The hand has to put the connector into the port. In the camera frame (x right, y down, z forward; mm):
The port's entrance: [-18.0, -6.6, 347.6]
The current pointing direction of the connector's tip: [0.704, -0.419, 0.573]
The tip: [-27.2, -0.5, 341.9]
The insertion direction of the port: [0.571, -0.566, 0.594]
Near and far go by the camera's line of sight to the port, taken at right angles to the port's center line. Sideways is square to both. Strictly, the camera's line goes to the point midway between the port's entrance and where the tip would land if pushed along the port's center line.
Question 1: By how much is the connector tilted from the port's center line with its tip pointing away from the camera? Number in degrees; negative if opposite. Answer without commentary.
-1
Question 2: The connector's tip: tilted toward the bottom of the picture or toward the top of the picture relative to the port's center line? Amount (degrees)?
11 degrees down
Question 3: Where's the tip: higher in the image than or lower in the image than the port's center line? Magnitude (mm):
2.0 mm higher
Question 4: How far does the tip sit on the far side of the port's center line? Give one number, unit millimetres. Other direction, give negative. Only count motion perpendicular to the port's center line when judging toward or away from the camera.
2.0
